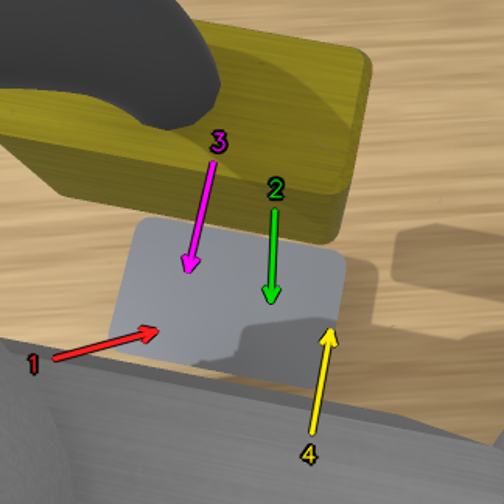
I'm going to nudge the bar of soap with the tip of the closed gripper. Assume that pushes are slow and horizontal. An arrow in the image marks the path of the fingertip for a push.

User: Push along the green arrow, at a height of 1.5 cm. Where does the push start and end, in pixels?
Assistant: From (274, 210) to (270, 300)

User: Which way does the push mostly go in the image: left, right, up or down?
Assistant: down

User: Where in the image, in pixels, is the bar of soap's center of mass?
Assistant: (233, 305)

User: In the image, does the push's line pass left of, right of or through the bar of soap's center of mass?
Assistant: Right of it

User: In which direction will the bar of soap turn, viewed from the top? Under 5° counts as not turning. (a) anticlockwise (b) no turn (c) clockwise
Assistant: c
